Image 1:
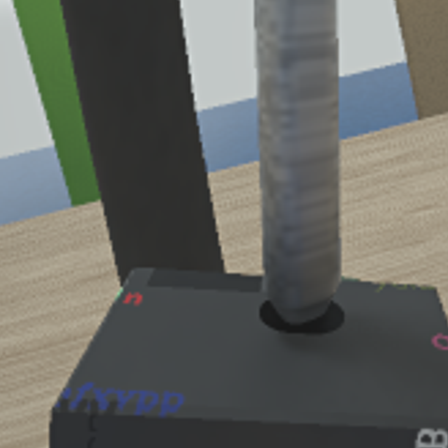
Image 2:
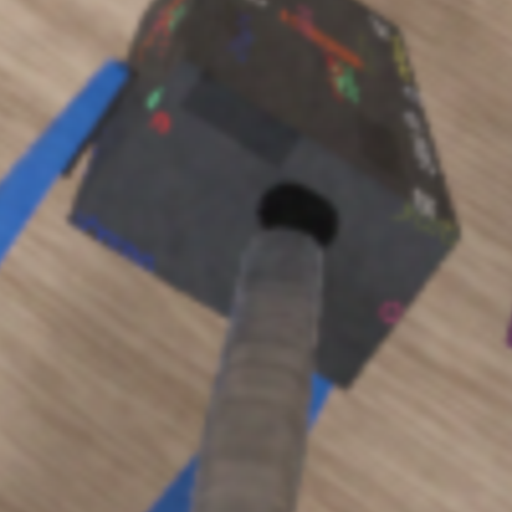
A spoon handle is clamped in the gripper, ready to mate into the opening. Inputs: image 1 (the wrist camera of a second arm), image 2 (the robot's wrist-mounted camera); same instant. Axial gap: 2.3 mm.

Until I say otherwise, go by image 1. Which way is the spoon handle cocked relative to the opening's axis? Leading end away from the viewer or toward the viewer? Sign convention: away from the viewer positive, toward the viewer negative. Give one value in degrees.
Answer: -0.5

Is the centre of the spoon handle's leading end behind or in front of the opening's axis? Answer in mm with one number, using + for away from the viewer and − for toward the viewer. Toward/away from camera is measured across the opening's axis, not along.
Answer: -3.0

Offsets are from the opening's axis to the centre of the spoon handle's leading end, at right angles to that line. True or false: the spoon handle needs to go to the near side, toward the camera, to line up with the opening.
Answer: False

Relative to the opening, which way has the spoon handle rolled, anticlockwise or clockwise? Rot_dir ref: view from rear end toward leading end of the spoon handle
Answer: anticlockwise

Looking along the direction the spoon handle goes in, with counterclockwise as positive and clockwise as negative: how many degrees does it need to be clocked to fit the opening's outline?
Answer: -29.7°

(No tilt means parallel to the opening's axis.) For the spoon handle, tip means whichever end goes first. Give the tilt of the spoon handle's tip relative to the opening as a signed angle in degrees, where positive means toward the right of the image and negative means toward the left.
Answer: +6.2°

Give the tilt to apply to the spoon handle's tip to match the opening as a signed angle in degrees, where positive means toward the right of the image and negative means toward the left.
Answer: -6.2°
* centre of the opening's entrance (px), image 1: x=302, y=313
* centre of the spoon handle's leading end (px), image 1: x=303, y=311
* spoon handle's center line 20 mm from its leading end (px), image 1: x=300, y=163
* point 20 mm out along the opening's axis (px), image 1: x=315, y=173
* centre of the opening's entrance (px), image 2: x=298, y=217
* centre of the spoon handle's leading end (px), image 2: x=286, y=244
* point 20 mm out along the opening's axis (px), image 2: x=301, y=306
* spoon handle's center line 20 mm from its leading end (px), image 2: x=272, y=327
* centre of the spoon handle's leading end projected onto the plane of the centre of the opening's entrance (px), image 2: x=286, y=235
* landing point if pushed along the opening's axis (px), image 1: x=302, y=327
